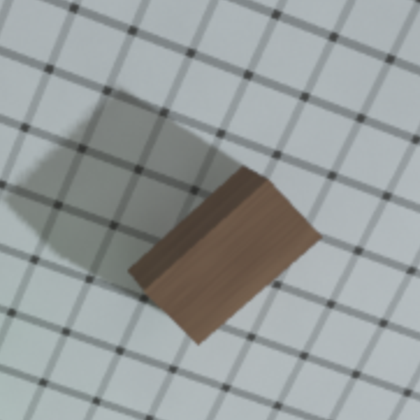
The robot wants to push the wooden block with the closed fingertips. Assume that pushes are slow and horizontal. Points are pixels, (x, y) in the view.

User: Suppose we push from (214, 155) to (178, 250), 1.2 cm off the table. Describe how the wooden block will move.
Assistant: It slides, and turns counterclockwise by about 15° (seen from above).
